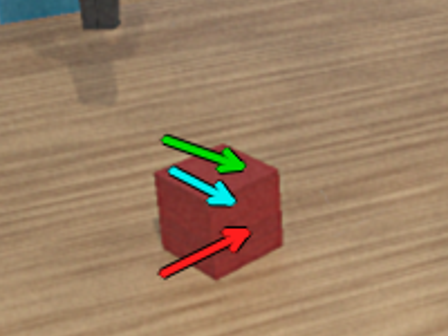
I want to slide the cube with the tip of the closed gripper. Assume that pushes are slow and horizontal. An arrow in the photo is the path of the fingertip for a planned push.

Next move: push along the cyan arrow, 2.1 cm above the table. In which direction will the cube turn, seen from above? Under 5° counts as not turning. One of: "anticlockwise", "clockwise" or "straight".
clockwise
